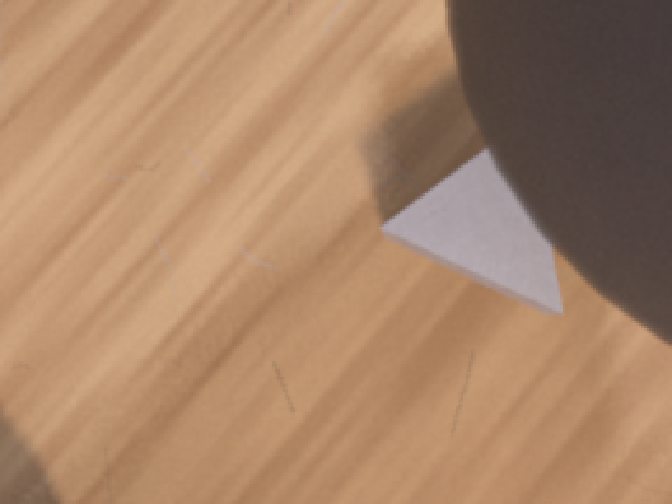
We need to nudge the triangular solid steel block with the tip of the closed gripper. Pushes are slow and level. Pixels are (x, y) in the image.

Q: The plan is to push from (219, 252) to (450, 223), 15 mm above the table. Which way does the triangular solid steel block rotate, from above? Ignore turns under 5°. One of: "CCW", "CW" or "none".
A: none
